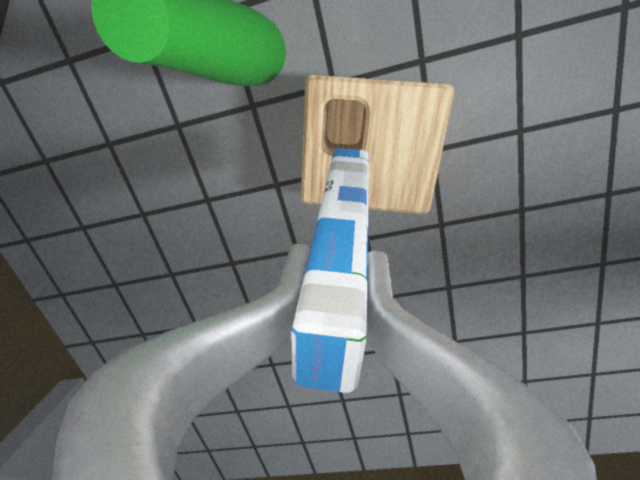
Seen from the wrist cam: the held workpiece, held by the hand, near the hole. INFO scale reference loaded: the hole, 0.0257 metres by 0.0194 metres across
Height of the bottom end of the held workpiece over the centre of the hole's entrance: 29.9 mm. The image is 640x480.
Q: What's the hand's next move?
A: Tilt the held workpiece's back end 11° up in the image, pivoting on its tip. Shift the held workpiece 3.5 mm left and 12.5 mm up in the image. Then push it straight in.
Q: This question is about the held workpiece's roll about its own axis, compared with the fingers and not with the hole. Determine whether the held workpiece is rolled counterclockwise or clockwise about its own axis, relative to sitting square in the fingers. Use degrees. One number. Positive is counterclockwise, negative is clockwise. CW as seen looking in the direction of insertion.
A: 0
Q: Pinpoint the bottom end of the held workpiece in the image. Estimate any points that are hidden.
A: [348, 172]
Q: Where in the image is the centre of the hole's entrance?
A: [343, 129]
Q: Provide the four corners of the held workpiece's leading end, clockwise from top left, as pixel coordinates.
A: [335, 149], [366, 151], [361, 194], [332, 191]
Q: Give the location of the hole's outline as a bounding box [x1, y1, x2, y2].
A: [320, 98, 367, 159]
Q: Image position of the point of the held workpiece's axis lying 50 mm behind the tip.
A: [339, 249]
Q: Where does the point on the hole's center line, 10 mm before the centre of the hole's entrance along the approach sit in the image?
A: [342, 132]
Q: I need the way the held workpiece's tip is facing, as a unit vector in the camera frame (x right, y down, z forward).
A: [0.11, -0.58, 0.81]
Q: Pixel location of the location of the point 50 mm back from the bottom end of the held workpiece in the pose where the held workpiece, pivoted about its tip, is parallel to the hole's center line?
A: [346, 219]
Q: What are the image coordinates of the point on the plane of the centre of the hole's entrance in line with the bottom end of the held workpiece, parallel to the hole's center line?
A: [349, 156]
